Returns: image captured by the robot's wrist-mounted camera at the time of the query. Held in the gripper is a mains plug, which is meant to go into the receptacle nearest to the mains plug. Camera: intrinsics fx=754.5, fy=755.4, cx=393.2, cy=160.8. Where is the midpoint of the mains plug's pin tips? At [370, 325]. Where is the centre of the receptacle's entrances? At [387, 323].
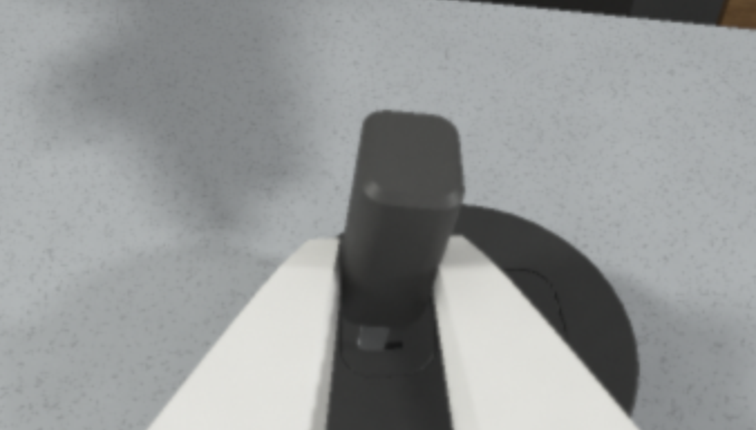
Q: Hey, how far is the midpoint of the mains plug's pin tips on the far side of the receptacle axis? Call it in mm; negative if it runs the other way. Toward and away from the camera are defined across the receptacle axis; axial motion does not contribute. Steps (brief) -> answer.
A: Lower end at [370, 325], receptacle at [387, 323]
Gap along the axis ≈ 1.1 mm
Pushed straight in, it lands at [370, 327]
Its miss has a component of 3.2 px nearer to the camera
Scale that way ≈ 3.37 px/mm
Offset = 3.2 / 3.37 = 0.9 mm
Answer: -0.9
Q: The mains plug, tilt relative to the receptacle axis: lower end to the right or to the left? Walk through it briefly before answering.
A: Lower end at [370, 325]
50 mm back along its center line: [401, 199]
If it were straight, that would be at [363, 183]
The difference has a component of 37.4 px to the right
At about 4.94 px/mm, that's 37.4 / 4.94 = 7.6 mm
Its top leans asin(7.6 / 50) = 9° that way, so its lower end points to the left
Answer: left
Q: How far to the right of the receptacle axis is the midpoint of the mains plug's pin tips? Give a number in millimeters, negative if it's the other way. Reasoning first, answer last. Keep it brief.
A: Lower end at [370, 325], receptacle at [387, 323]
Gap along the axis ≈ 1.1 mm
Pushed straight in, it lands at [370, 327]
Its miss has a component of 16.9 px to the left
Scale that way ≈ 3.99 px/mm
Offset = 16.9 / 3.99 = 4.2 mm
Answer: -4.2
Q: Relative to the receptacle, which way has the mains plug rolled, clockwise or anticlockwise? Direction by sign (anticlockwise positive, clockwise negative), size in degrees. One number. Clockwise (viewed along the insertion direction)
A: -3
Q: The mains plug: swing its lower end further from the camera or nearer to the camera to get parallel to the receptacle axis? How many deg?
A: 5° nearer
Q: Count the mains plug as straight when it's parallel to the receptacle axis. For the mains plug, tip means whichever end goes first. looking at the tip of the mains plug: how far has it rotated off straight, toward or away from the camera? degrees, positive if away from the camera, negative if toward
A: +5°
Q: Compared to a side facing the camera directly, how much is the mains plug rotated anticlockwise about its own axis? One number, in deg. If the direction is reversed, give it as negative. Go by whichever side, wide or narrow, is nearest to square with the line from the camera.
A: 12
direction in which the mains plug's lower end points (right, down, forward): [-0.15, 0.66, 0.73]
